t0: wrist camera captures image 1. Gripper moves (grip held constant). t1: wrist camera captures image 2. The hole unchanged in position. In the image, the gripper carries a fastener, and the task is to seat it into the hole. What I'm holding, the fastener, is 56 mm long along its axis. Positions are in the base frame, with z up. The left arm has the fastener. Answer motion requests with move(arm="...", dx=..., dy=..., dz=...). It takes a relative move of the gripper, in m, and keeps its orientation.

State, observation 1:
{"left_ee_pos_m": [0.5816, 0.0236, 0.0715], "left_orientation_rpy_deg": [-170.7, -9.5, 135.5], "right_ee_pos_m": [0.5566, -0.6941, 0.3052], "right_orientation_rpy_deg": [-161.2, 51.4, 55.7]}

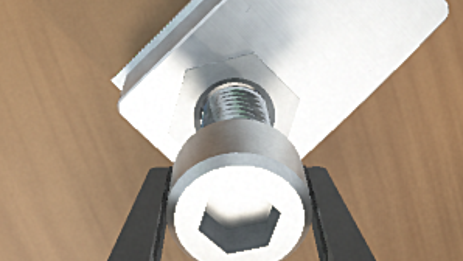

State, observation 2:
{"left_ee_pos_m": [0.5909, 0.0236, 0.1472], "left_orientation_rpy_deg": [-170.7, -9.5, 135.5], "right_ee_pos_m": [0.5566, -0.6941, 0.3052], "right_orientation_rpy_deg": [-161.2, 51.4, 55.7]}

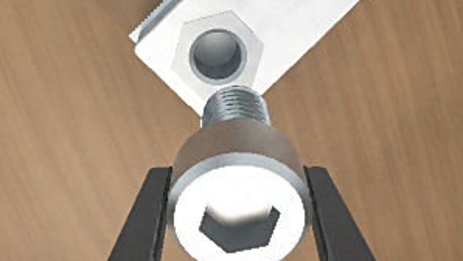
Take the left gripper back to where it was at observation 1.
move(arm="left", dx=-0.0093, dy=0.0000, dz=-0.0757)
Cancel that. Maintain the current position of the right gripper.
move(arm="right", dx=0.0000, dy=0.0000, dz=0.0000)
